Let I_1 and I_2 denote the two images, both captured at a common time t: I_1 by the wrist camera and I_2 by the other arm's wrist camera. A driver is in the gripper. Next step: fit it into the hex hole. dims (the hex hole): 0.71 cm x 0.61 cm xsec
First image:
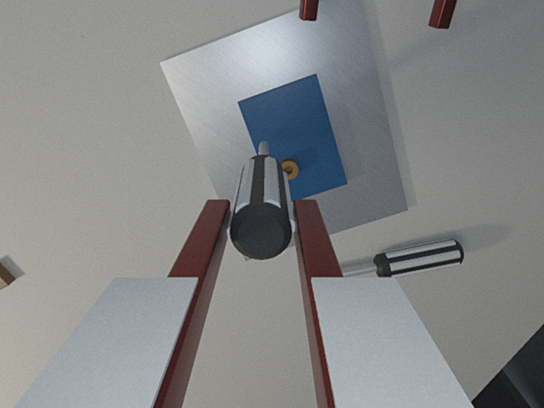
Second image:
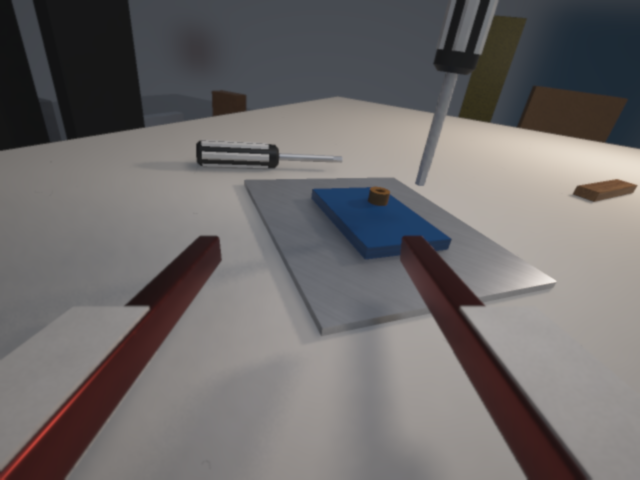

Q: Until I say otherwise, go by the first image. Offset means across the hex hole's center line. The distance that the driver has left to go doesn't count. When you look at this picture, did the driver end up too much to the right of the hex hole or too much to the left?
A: left
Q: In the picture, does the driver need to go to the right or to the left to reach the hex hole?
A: It needs to go to the right.
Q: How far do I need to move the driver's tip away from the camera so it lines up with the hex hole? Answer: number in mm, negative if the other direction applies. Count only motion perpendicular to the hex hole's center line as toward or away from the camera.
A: 24.9
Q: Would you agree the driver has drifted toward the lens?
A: Yes
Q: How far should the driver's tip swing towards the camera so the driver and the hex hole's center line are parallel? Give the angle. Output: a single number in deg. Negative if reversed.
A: 0
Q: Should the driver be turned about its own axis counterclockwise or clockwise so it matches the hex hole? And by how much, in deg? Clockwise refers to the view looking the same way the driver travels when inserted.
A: Hard to tell from this view: somewhere between 3 degrees clockwise and 25 degrees counterclockwise. I'd look again from closer, or from another side.
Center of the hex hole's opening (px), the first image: [288, 170]
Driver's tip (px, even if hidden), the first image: [264, 145]
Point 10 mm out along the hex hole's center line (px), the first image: [289, 174]
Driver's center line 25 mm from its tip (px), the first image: [263, 154]
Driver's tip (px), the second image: [419, 184]
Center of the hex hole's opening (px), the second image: [380, 190]
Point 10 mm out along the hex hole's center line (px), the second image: [383, 177]
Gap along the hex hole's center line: 14.7 mm
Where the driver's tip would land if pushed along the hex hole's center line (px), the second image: [413, 205]
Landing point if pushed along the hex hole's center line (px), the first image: [264, 140]
